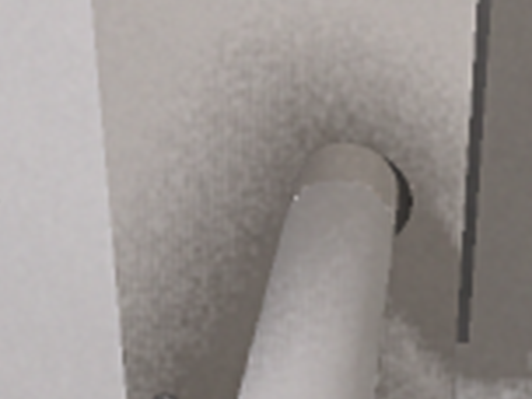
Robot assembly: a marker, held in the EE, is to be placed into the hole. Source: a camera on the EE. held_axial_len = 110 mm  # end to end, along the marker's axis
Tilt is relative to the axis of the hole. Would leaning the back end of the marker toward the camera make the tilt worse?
No
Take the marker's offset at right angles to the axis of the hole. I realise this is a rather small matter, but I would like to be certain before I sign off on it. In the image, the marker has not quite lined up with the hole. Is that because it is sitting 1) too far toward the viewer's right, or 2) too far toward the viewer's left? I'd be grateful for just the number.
2
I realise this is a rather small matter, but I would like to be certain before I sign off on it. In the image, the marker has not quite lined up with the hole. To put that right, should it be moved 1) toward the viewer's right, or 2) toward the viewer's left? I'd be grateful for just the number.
1
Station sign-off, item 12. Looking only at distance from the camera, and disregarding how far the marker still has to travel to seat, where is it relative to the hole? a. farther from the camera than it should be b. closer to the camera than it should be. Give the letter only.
b
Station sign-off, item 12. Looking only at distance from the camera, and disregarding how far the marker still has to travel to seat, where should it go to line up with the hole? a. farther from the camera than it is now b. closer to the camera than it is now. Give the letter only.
a
